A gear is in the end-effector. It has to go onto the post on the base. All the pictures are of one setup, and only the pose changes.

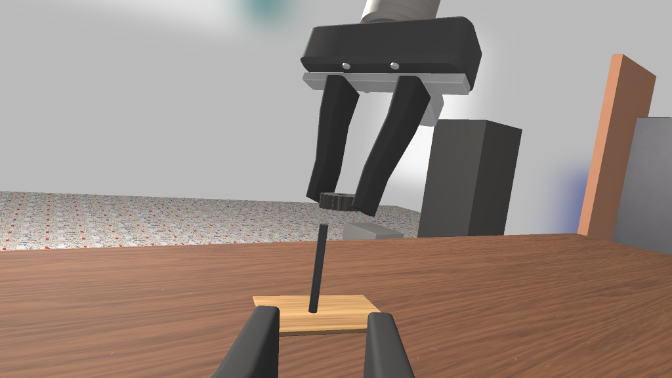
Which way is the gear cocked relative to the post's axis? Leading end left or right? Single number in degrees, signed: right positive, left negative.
3.3
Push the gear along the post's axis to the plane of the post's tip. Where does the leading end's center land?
(339, 227)
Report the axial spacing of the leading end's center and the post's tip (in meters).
0.012

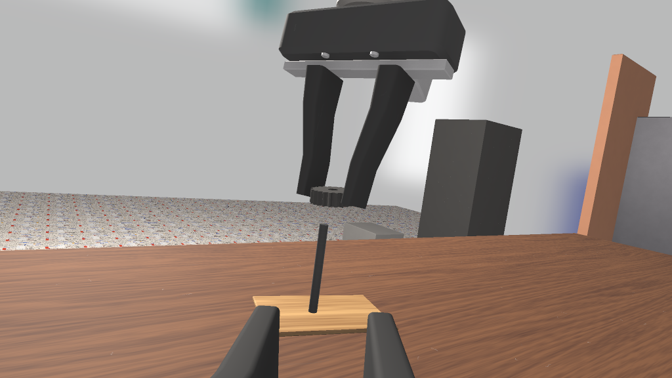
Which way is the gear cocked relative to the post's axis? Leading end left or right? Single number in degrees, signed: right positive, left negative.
4.2
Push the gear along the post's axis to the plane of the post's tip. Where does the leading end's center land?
(329, 225)
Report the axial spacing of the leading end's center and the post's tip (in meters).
0.014

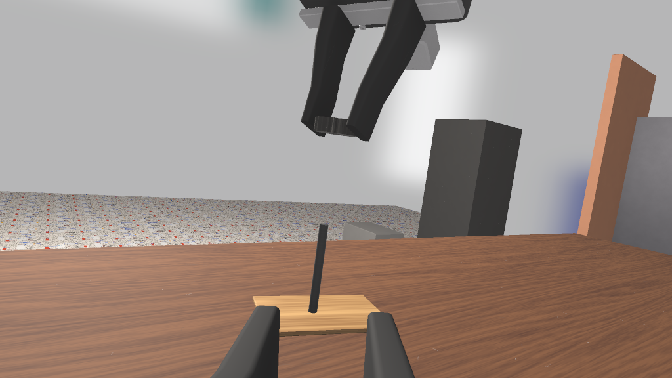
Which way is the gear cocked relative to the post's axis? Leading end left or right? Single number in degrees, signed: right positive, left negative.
0.0
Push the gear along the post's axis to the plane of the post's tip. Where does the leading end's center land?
(324, 224)
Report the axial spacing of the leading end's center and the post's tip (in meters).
0.056

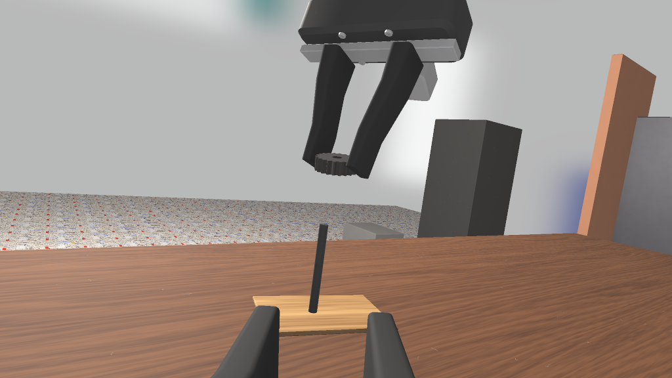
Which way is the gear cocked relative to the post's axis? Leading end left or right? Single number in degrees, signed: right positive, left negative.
2.7
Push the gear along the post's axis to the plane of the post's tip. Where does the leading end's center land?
(329, 223)
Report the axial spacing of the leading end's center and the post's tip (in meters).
0.034

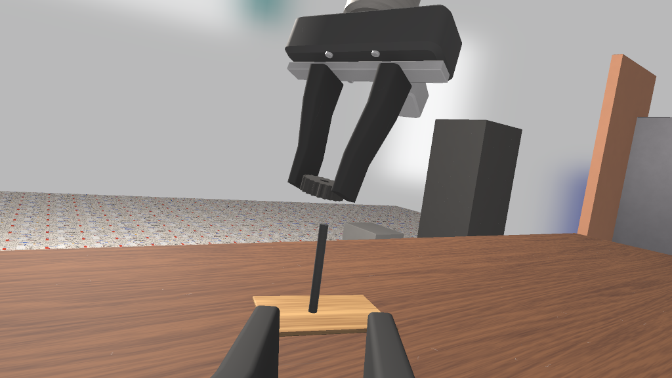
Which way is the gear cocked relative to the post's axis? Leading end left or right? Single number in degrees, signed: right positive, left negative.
-7.8
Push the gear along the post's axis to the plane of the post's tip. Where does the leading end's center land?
(317, 223)
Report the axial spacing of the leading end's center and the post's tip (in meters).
0.019
